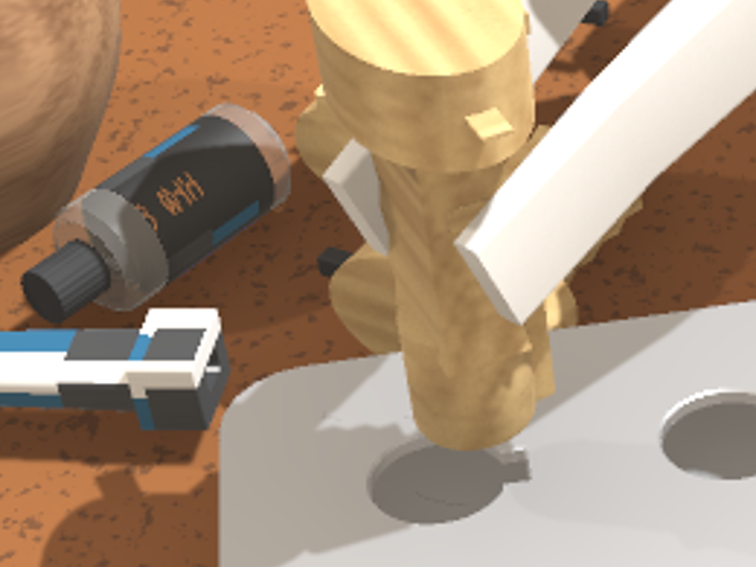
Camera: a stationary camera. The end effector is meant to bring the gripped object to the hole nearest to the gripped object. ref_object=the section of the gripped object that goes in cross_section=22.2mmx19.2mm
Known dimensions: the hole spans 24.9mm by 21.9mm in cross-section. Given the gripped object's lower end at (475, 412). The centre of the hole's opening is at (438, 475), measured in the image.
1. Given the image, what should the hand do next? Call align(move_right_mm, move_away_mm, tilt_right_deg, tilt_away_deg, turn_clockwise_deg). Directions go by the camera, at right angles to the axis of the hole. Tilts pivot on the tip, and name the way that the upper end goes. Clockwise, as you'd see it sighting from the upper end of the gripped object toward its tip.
align(-7.3, 0.3, 0, 0, 18)
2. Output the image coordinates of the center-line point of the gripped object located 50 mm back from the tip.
(434, 139)
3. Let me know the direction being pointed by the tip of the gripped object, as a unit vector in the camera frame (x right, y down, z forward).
[0.09, 0.78, 0.62]
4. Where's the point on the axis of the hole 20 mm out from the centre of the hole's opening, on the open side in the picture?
(421, 376)
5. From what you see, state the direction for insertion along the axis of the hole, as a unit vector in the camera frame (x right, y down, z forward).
[0.09, 0.78, 0.62]
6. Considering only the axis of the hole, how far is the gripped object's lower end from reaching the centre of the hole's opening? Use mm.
12 mm
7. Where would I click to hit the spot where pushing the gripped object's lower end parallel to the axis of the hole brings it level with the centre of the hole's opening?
(483, 469)
